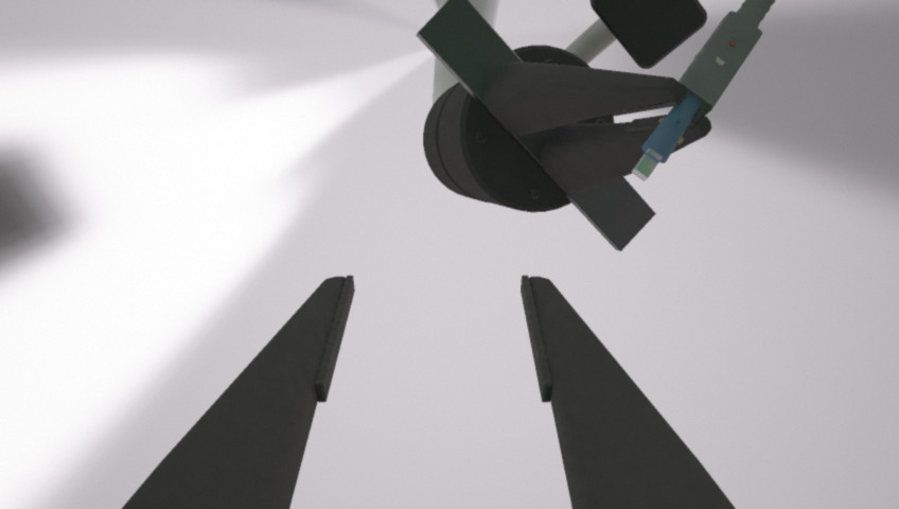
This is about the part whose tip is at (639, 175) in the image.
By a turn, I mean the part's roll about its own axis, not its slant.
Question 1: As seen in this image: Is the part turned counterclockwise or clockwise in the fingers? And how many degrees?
Counterclockwise, 19°
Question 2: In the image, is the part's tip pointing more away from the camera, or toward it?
Toward
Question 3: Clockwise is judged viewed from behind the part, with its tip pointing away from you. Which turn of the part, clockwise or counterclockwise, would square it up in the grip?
Counterclockwise
